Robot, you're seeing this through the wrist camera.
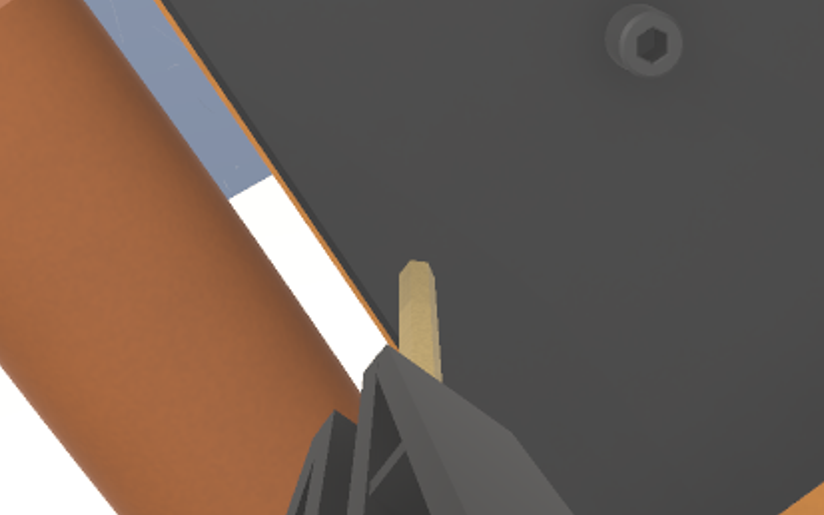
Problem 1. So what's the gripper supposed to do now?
Tilt the held hex bit's back end 10° to the right and 2° toward the bottom of the picture, pivoting on its tip. Twist it 21° clockwise, as seen from its back end. Shift the held hex bit 25.7 mm to the right and 19.7 mm toward the top of the picture. Then slide it straight in.
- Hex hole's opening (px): (653, 45)
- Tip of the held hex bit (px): (417, 275)
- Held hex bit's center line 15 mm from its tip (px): (418, 330)
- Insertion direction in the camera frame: [-0.25, -0.16, 0.96]
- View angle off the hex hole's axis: 23°
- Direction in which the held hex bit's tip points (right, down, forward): [-0.08, -0.12, 0.99]
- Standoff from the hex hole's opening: 6.4 mm
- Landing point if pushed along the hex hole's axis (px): (405, 253)
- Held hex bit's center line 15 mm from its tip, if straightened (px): (449, 335)
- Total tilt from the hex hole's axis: 10°
